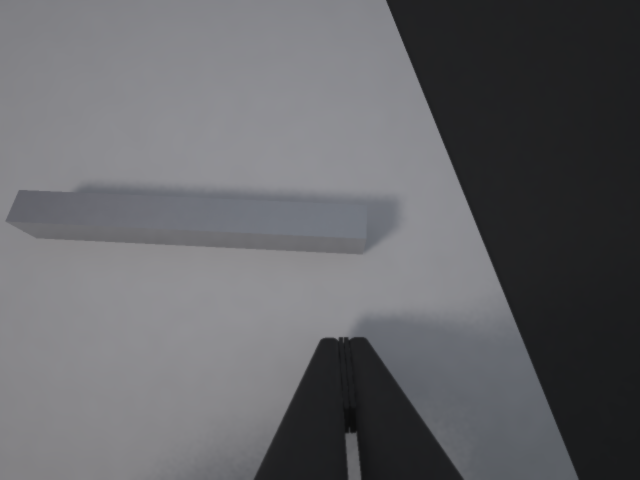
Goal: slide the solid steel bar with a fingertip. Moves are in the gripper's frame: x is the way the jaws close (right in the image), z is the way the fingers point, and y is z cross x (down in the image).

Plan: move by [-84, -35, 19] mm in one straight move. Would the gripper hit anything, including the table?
No

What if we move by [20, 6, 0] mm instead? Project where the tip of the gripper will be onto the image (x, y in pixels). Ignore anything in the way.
[393, 360]

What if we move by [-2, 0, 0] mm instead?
[338, 348]
